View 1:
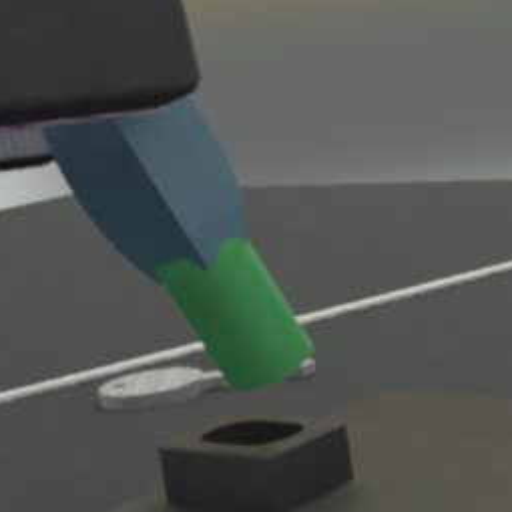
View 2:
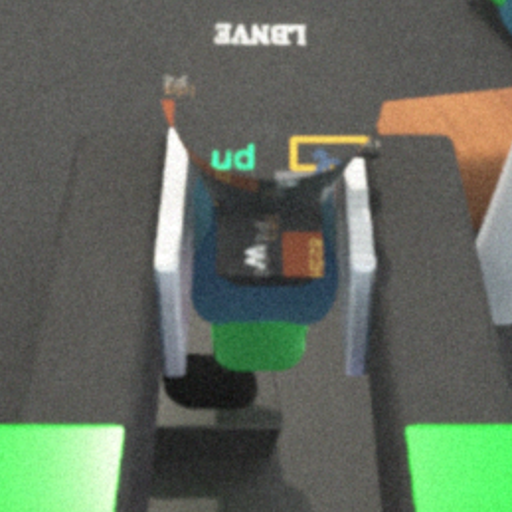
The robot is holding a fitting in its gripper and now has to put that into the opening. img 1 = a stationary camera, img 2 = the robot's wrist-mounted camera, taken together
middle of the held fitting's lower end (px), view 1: (273, 369)
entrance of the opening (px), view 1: (252, 432)
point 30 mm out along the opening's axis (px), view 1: (222, 231)
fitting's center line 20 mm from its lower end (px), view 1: (199, 253)
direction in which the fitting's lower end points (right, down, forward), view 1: [0.49, 0.84, 0.24]
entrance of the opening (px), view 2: (210, 381)
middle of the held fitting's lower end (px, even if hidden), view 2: (258, 342)
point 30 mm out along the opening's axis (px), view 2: (249, 253)
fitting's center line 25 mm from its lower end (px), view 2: (261, 280)
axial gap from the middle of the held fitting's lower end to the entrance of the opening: 9.7 mm
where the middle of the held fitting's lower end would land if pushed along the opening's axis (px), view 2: (245, 380)
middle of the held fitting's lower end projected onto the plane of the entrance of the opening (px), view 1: (282, 435)
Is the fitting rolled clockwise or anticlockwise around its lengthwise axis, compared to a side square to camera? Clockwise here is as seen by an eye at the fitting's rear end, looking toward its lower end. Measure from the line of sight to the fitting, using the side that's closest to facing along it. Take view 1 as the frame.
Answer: anticlockwise
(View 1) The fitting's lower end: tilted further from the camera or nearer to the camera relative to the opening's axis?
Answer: further
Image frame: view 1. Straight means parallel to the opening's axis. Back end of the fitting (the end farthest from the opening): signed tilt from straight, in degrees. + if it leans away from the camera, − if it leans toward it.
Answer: -3°
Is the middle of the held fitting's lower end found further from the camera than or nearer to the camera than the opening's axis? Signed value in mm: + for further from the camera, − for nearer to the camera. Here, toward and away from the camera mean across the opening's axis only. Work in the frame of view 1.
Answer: -4.1
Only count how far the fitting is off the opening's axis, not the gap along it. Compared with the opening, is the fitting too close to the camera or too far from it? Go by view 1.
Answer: Too close
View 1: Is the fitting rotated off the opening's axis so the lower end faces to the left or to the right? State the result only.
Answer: right
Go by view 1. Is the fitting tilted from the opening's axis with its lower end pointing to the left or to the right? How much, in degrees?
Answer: 23 degrees right
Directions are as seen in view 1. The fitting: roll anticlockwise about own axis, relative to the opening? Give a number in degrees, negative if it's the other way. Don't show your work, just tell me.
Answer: -7
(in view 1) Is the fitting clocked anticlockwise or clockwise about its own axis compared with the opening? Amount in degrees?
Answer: 7 degrees clockwise
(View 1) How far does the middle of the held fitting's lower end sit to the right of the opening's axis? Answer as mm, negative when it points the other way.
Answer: 4.4
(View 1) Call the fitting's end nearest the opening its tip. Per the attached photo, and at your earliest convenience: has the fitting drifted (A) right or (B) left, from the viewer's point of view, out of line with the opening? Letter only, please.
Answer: A
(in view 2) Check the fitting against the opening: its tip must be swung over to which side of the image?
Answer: Left
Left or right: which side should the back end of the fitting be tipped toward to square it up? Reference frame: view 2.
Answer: Right
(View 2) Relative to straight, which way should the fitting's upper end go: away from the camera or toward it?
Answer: Its upper end should go away from the camera.
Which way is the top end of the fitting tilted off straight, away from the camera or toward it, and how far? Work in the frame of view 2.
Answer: Toward the camera, 23 degrees
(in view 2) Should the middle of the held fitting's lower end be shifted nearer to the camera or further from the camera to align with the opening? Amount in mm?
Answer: 2.5 mm nearer
